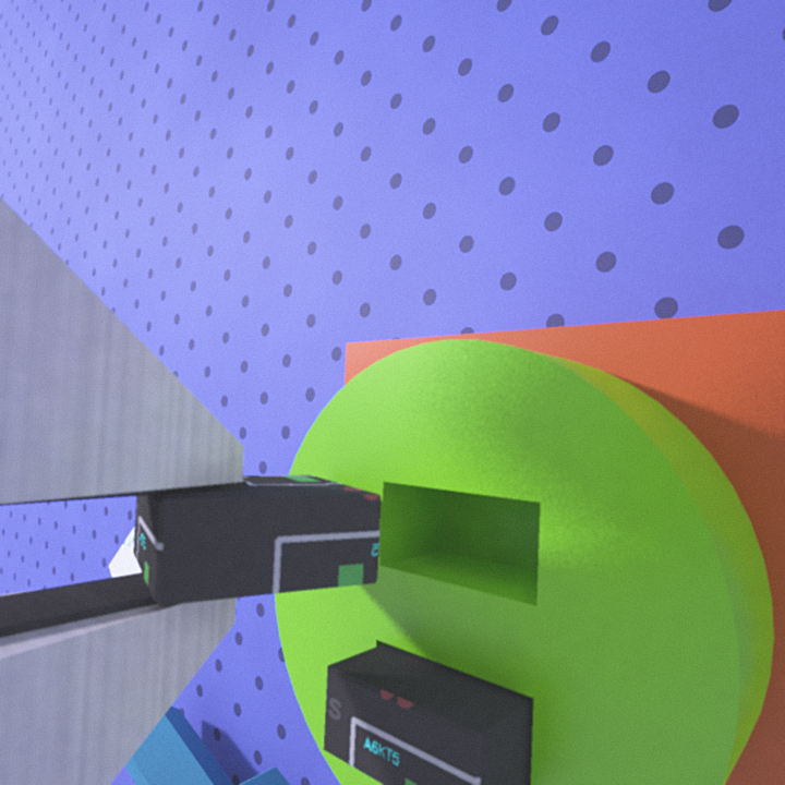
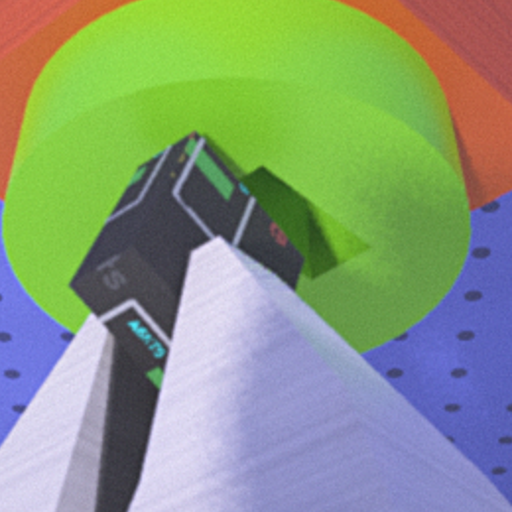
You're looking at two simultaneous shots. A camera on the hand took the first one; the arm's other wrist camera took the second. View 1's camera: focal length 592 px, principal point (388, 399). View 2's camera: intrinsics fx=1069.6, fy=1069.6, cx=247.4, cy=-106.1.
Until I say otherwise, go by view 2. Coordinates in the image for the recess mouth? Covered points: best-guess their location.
(287, 225)
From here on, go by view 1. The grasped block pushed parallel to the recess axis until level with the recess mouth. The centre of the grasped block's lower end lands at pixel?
(371, 518)
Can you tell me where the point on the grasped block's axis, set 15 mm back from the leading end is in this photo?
(204, 528)
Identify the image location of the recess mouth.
(451, 537)
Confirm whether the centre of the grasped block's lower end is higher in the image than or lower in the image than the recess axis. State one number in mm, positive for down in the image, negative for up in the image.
-3.5
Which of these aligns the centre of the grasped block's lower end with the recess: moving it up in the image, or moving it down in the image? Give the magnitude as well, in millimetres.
3.5 mm down
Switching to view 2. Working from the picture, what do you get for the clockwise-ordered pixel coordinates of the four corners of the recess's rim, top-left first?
(200, 202), (262, 164), (372, 247), (311, 280)
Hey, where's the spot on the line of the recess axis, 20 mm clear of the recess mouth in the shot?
(293, 387)
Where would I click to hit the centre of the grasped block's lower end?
(222, 210)
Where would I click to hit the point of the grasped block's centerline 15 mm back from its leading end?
(181, 302)
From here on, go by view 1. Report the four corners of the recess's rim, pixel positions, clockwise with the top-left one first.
(383, 481), (540, 502), (536, 606), (379, 565)
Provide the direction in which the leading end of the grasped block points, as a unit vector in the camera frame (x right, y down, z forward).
[0.88, 0.05, 0.47]
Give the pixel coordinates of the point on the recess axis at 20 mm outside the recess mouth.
(307, 566)
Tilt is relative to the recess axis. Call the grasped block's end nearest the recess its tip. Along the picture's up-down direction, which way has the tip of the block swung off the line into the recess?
Downward
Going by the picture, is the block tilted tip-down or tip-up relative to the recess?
tip-down
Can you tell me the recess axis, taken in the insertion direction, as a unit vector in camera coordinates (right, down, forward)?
[0.66, 0.06, 0.75]
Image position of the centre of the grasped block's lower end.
(342, 522)
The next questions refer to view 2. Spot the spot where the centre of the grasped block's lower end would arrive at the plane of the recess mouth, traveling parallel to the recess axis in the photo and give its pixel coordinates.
(223, 175)
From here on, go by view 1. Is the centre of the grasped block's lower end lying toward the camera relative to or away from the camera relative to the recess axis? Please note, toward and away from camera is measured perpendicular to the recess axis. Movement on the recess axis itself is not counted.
away
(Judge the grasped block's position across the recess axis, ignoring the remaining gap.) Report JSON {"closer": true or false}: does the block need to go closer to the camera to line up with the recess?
{"closer": true}
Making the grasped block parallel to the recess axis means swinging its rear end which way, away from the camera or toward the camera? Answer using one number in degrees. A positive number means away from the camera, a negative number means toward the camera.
-19.9
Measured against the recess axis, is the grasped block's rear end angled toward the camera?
no
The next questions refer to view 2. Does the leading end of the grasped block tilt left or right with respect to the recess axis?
right
